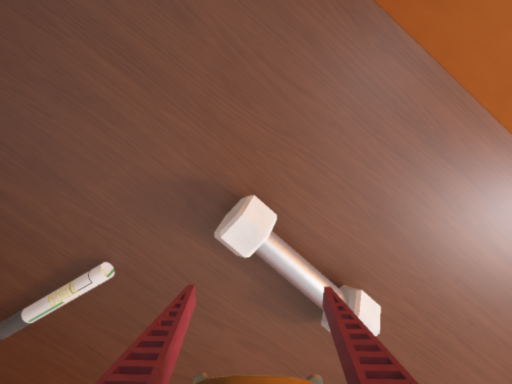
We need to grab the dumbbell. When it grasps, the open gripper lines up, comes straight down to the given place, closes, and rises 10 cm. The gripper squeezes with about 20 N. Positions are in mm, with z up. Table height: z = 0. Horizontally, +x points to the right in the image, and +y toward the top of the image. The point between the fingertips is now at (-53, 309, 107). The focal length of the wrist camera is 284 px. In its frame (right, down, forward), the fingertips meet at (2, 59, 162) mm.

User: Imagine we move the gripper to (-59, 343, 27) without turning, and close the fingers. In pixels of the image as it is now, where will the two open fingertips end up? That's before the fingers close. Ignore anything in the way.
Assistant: (206, 198) and (296, 199)

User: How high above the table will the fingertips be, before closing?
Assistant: 27 mm

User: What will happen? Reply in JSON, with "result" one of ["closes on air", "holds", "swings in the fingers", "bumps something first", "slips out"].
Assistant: {"result": "slips out"}

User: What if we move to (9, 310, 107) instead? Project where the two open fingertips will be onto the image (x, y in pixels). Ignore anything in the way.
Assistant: (303, 293) and (432, 295)

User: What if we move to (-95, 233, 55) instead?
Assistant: (162, 336) and (251, 338)

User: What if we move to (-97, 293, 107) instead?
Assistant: (121, 317) and (245, 318)

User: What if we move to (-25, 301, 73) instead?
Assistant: (246, 274) and (351, 275)

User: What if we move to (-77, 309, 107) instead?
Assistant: (152, 293) and (280, 295)

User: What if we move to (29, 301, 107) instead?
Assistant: (336, 308) and (464, 310)

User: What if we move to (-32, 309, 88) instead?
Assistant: (234, 276) and (349, 278)
